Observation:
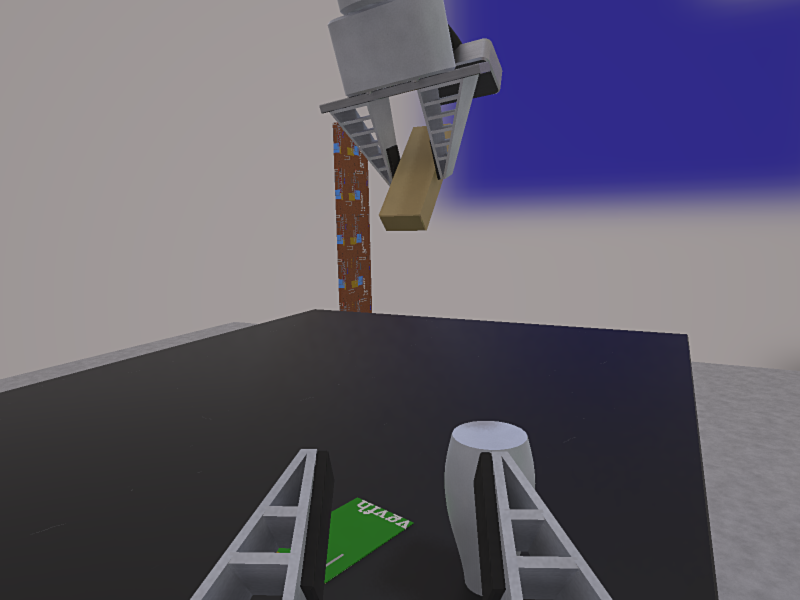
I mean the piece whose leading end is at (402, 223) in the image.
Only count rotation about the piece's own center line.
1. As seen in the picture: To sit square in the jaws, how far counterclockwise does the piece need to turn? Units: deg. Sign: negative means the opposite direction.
6
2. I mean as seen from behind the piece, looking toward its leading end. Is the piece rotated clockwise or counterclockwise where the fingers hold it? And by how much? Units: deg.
counterclockwise, 6°
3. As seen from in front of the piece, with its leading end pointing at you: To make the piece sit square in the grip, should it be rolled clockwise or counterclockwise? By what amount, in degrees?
counterclockwise, 6°
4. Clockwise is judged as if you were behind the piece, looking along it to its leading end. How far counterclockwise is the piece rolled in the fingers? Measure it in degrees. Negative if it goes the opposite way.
6
